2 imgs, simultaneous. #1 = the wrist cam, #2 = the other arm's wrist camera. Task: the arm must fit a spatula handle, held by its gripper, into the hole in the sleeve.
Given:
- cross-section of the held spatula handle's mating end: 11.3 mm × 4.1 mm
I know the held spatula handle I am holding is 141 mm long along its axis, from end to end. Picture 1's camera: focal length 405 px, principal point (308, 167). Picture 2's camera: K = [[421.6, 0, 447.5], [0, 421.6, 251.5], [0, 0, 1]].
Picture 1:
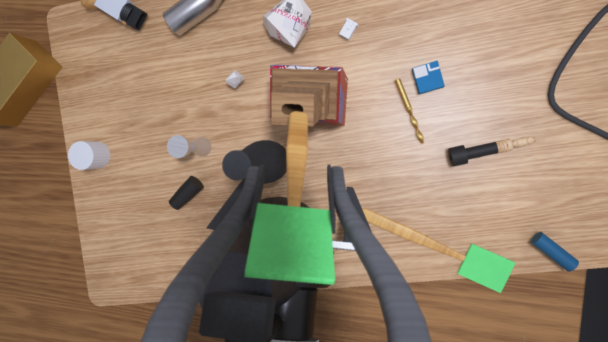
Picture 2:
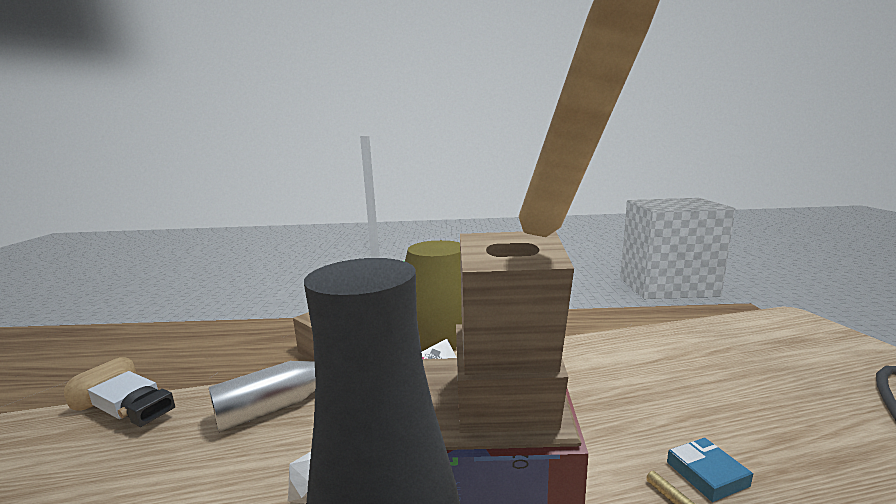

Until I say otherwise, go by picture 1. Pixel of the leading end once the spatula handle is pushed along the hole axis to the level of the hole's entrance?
(300, 111)
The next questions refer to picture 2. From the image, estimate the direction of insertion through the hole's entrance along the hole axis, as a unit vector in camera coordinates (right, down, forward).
[0.03, 0.86, 0.50]
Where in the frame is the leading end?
(535, 232)
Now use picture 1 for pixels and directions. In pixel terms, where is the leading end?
(298, 113)
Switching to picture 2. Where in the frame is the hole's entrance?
(512, 249)
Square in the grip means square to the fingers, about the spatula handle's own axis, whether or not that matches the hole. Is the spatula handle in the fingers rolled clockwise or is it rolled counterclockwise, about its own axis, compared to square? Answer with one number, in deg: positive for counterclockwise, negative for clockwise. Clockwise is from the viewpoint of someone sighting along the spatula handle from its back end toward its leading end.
-7
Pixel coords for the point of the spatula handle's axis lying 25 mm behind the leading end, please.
(568, 148)
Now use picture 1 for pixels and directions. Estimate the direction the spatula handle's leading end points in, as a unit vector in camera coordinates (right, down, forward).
[0.00, -0.51, 0.86]
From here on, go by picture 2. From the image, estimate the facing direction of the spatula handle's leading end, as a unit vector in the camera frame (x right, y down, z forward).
[-0.15, 0.72, 0.68]
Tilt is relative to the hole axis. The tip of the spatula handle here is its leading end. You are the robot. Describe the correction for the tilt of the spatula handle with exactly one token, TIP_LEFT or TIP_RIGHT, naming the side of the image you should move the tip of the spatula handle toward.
TIP_RIGHT
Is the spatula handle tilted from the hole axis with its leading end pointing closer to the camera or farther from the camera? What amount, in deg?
11° farther
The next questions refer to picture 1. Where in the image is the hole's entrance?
(292, 109)
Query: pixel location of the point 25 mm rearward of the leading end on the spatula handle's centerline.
(298, 130)
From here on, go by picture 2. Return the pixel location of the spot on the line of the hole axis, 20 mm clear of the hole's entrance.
(516, 179)
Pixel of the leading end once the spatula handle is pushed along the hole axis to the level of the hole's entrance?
(533, 251)
